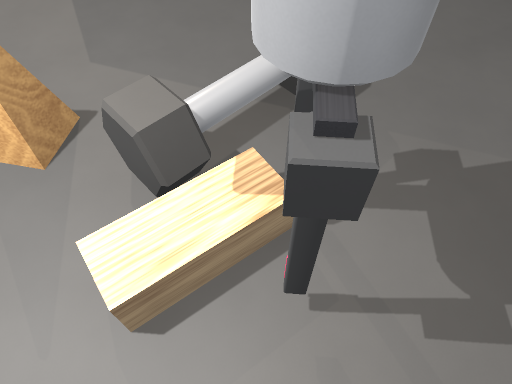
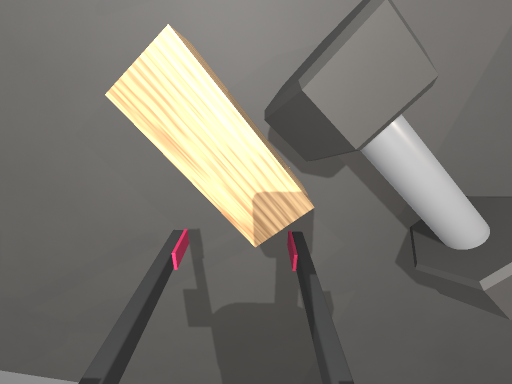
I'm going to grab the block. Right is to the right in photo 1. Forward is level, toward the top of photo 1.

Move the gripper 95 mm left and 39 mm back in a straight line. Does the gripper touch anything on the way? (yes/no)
yes
